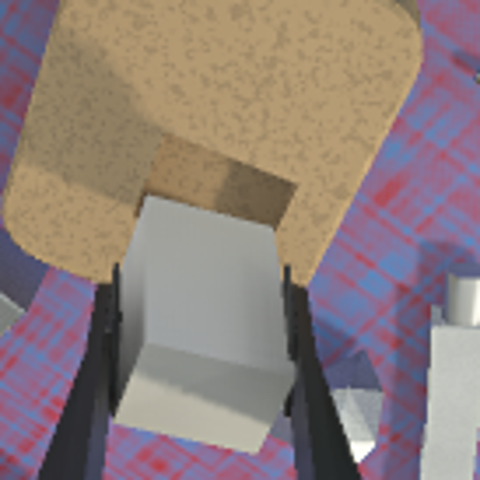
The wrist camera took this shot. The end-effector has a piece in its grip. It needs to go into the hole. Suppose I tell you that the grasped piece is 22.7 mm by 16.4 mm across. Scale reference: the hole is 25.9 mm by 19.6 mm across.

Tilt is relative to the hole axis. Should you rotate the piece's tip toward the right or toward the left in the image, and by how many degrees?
Toward the right, 11°
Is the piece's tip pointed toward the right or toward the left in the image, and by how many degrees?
Toward the left, 11°
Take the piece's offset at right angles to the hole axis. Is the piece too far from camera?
Yes
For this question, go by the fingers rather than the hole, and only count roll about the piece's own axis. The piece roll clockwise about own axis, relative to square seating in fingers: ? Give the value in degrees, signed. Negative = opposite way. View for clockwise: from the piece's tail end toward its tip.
18
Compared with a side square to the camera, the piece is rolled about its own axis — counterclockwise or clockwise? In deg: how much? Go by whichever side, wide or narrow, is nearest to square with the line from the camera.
21 degrees clockwise
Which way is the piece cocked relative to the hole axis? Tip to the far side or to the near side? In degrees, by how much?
1 degree to the near side
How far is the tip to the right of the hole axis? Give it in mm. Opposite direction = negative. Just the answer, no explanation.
-0.6
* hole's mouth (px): (213, 201)
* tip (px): (195, 248)
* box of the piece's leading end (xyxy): [120, 194, 273, 299]
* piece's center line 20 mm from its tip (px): (199, 321)
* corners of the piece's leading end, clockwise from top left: (147, 194), (273, 227), (241, 299), (120, 269)
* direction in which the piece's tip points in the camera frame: [0.00, -0.57, 0.82]
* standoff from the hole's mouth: 13.7 mm
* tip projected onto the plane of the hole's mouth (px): (207, 210)
